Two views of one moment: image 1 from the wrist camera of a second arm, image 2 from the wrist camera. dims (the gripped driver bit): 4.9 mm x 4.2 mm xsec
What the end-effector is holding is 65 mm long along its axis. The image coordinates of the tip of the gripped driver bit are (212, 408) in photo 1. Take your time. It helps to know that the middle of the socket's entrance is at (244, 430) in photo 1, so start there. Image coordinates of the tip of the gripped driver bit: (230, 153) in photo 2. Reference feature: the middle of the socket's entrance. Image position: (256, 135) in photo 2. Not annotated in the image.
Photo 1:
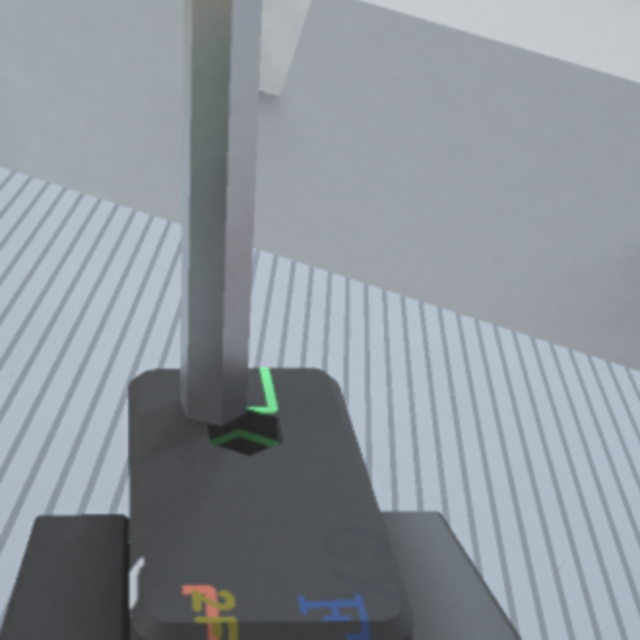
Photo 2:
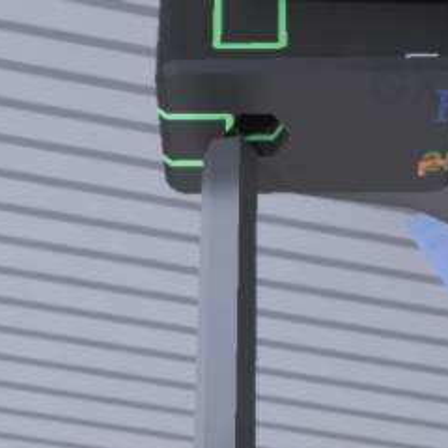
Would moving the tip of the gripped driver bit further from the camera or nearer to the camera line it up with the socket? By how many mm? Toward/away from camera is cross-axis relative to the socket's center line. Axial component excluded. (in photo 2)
Nearer, 2.0 mm
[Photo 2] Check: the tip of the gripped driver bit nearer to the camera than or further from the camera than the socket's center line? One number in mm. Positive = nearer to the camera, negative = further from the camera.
-2.0
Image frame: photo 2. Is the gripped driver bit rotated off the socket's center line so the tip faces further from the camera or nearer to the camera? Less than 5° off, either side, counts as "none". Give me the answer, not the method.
none
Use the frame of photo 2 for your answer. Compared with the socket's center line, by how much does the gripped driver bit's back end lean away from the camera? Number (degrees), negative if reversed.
0.0
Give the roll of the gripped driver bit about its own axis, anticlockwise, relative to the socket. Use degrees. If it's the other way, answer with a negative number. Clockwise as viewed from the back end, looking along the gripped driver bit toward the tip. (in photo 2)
7.9
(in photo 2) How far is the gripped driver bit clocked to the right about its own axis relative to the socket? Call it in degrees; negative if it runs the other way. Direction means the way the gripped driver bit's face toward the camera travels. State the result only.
-7.9
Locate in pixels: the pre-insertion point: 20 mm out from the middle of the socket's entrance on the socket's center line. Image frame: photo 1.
(254, 157)
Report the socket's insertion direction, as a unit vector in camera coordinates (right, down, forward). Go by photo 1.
[0.01, 0.92, 0.39]
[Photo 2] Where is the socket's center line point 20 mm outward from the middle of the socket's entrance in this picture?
(255, 316)
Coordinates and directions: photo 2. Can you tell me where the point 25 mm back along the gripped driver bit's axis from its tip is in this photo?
(225, 383)
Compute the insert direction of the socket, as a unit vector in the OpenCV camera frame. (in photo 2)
[0.01, -0.86, 0.50]
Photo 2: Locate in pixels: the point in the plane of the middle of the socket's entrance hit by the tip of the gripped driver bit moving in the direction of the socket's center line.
(230, 152)
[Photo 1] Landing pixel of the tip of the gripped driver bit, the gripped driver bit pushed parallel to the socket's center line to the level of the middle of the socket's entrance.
(212, 409)
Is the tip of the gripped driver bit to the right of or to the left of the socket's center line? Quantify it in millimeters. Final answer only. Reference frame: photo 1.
Left, 2.2 mm
